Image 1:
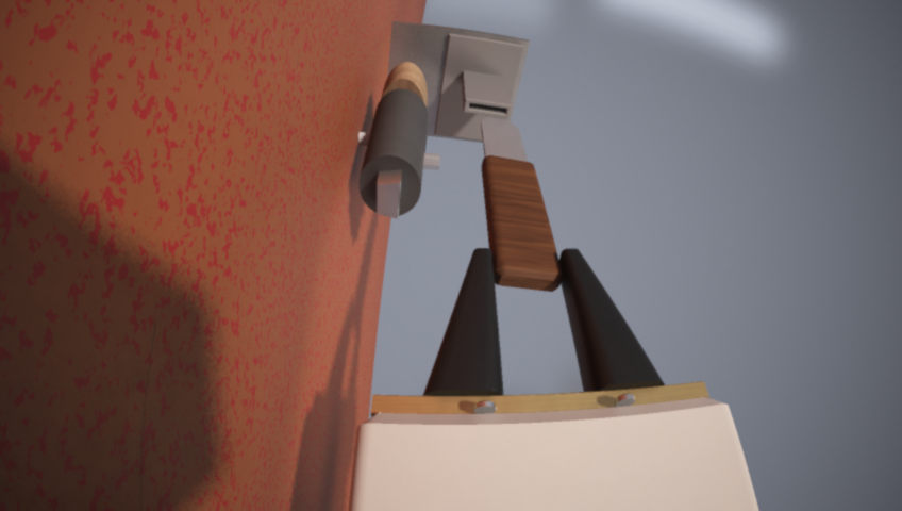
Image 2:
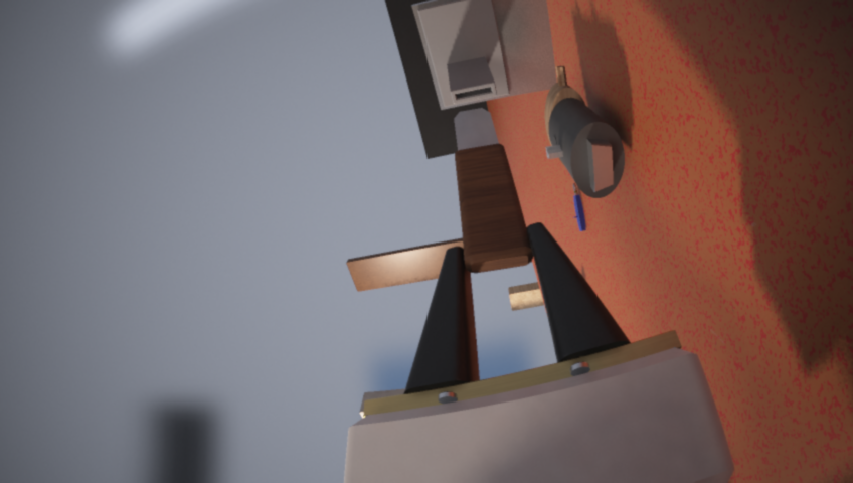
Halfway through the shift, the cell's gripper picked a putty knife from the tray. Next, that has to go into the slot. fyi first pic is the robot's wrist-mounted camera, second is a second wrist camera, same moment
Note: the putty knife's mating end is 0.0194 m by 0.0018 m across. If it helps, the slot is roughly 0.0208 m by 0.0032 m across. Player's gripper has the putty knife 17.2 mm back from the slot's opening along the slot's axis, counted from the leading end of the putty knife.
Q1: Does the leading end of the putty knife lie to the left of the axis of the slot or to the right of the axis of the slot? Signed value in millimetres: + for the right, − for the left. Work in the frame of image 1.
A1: 4.5

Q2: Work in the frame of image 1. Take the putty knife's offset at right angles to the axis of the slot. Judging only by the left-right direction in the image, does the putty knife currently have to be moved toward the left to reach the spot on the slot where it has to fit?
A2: Yes

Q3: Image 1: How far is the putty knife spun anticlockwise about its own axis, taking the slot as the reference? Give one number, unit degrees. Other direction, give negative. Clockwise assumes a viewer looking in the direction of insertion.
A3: -1.9

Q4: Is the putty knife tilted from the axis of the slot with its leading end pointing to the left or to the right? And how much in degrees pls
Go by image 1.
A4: 0.0°

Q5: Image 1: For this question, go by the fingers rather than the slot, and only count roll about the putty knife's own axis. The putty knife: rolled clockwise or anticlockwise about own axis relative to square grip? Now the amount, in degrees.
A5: 10.0° clockwise
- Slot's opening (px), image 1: (487, 108)
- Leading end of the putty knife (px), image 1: (498, 119)
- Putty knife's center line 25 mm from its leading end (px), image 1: (503, 143)
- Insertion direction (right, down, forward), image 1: [0.00, -0.71, 0.70]
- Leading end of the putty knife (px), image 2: (470, 110)
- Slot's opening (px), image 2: (473, 92)
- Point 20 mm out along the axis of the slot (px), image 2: (477, 107)
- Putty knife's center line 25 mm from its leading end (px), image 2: (475, 132)
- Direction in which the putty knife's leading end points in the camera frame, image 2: [0.00, -0.71, 0.70]
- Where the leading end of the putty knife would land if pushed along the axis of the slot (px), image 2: (468, 97)
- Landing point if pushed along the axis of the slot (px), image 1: (495, 106)

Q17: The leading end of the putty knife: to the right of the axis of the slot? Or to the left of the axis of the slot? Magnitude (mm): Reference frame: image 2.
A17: 3.9 mm left

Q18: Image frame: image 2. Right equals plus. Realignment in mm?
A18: 3.9 mm
